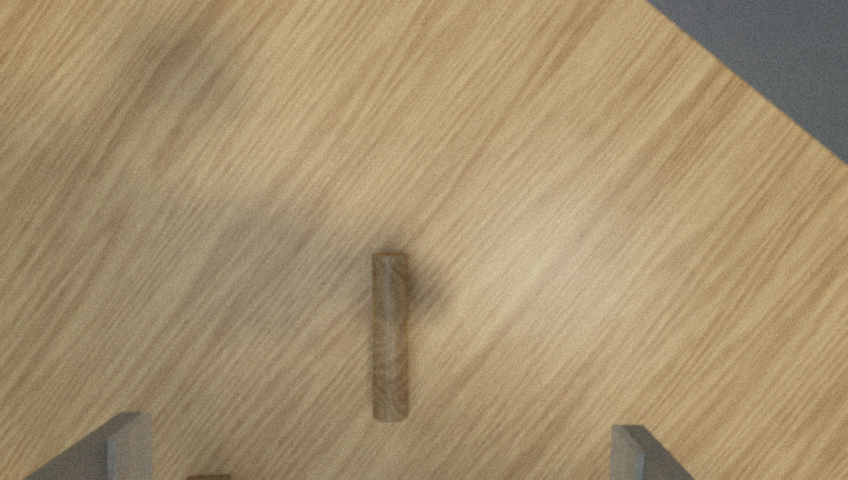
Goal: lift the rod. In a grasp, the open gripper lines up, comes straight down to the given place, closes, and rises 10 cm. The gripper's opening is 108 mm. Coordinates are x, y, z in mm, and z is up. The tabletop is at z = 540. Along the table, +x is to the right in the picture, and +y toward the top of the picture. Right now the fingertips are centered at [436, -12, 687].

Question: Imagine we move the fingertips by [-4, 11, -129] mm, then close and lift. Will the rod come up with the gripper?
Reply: No.

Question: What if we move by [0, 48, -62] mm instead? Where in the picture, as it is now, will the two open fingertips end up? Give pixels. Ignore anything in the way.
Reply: [237, 230] and [554, 237]

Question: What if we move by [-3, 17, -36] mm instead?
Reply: [199, 339] and [561, 348]

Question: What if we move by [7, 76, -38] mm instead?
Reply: [233, 141] and [599, 150]

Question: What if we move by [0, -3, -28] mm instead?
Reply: [200, 415] and [578, 425]

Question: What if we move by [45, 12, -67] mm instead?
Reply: [372, 332] and [677, 340]
